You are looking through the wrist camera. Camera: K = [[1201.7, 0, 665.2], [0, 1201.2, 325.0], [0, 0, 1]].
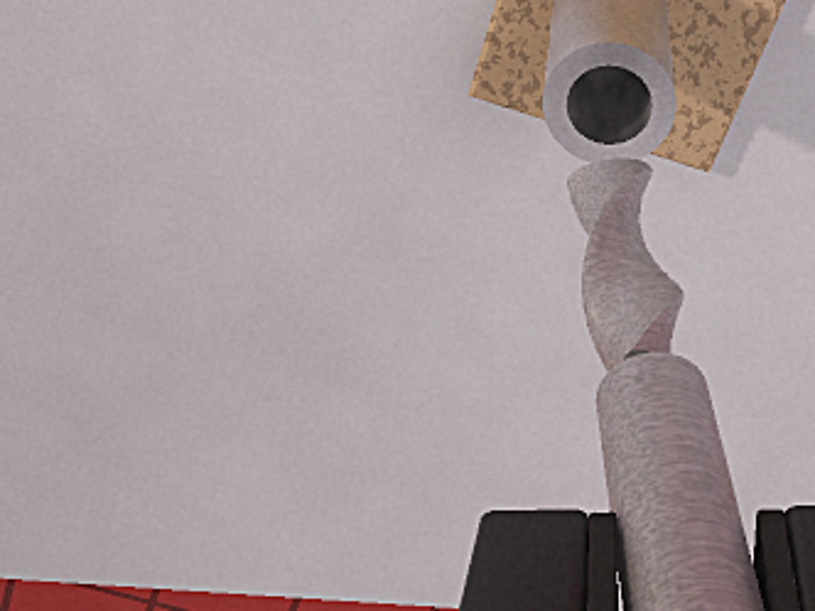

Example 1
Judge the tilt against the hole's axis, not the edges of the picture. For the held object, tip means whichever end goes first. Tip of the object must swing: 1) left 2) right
2
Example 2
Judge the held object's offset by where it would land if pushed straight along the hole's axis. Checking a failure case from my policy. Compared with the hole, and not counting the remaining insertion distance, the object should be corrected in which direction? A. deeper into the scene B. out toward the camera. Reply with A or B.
B
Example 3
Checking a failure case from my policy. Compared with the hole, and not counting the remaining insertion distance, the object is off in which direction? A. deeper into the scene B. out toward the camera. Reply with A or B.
A
